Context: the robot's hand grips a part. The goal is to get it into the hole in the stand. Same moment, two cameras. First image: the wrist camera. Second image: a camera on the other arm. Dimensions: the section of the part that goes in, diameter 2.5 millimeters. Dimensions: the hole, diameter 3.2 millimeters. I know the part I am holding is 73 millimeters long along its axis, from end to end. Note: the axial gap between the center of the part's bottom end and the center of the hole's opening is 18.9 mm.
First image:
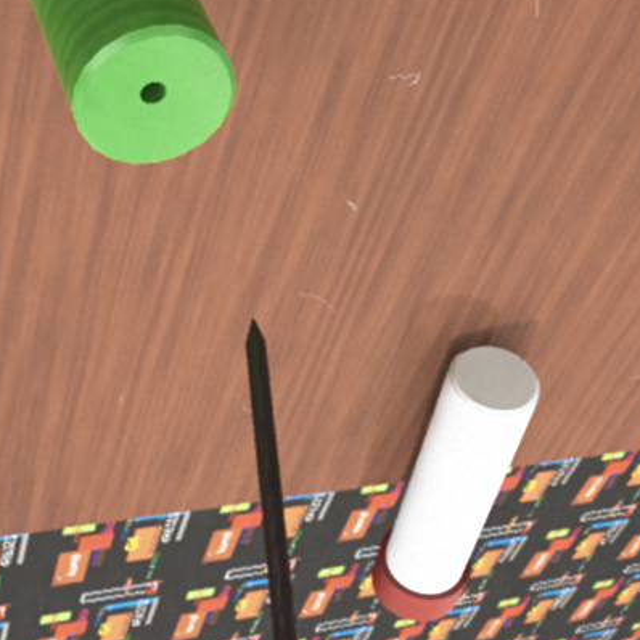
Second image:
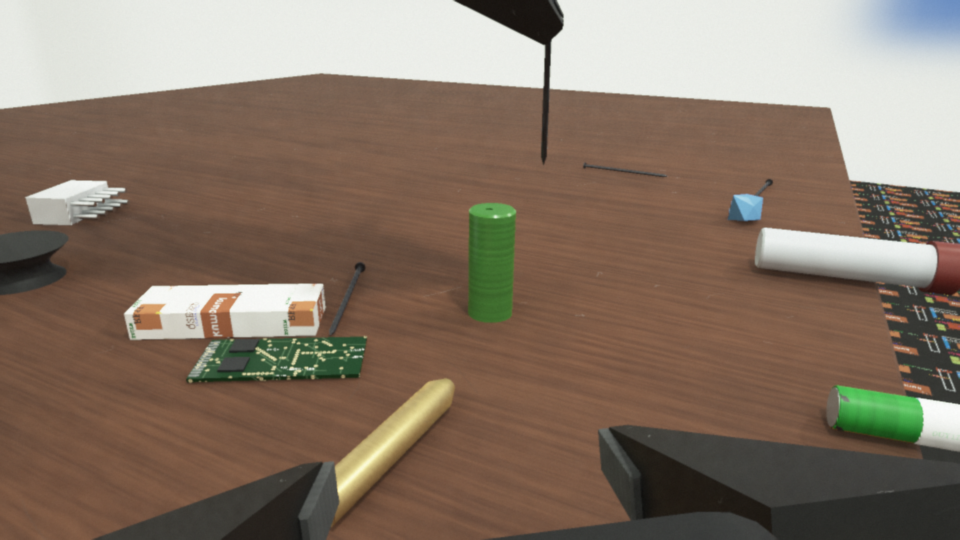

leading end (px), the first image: (253,319)
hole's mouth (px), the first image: (153,93)
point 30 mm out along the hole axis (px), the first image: (233,275)
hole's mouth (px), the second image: (489,209)
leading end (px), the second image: (543,164)
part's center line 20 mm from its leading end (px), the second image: (545,118)
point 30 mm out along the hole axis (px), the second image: (490,137)
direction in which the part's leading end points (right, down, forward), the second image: [0.03, 0.80, 0.60]
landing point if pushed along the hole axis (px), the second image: (541,208)
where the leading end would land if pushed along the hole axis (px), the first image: (206,214)
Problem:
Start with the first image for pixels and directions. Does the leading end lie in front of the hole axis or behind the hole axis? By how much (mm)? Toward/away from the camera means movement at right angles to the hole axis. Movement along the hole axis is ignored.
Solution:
22.1 mm behind
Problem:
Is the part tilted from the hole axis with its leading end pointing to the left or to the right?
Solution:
right
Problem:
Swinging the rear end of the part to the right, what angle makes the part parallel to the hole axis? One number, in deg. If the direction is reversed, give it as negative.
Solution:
14
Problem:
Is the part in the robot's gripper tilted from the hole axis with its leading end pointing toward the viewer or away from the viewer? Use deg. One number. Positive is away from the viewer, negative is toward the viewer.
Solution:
3
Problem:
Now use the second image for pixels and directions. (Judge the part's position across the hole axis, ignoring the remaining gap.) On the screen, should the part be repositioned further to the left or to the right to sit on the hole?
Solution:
It should be repositioned further to the left.
